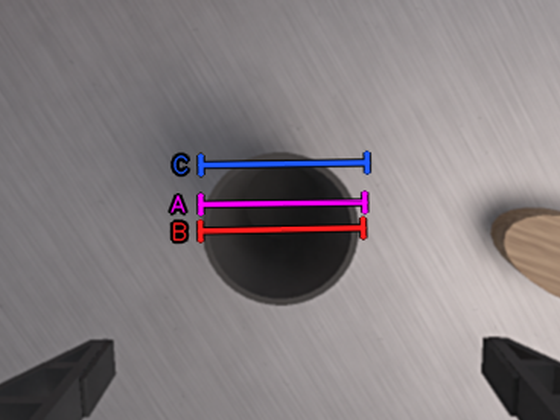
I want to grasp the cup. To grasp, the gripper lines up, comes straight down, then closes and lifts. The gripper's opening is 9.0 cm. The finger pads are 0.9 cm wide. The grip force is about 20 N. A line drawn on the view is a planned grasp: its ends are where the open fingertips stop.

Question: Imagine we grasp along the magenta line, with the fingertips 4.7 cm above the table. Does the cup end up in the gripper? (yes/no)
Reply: yes
